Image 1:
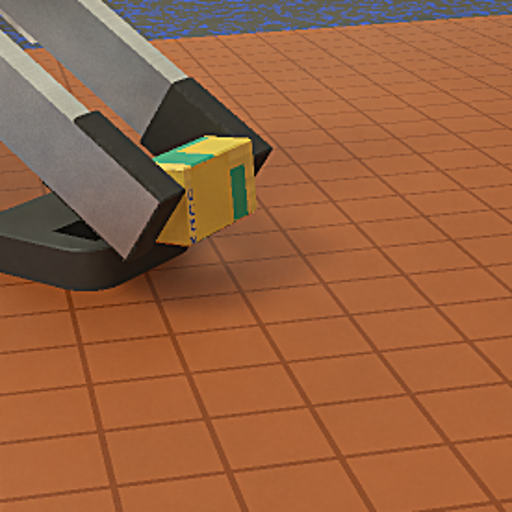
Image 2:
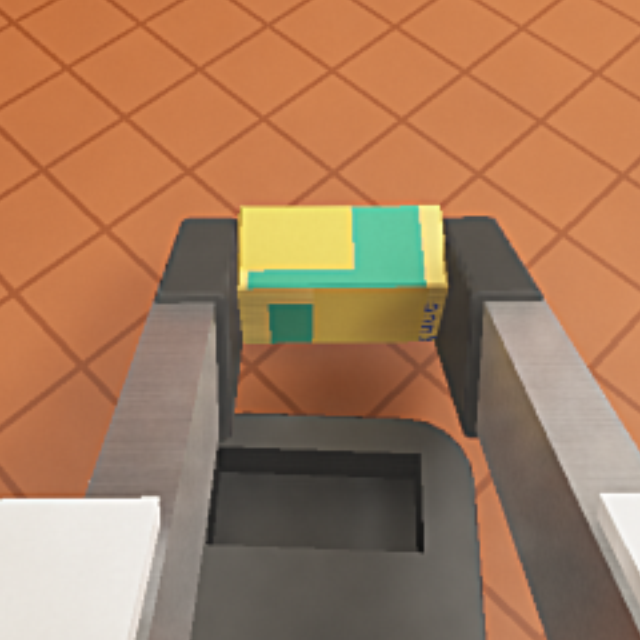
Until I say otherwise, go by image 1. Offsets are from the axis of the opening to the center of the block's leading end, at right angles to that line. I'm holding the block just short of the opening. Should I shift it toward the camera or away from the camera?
I should shift it away from the camera.

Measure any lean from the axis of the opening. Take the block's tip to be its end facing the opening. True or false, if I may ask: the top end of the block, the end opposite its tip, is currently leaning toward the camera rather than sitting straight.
False

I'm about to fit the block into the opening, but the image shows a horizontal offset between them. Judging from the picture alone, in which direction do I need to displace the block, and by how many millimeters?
Left, 24.8 mm.

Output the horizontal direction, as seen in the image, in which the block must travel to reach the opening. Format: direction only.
left

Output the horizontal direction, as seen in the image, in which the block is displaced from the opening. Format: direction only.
right

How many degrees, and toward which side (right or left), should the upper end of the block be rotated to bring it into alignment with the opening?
3° to the right

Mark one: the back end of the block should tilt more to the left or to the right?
right

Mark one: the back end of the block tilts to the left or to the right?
left
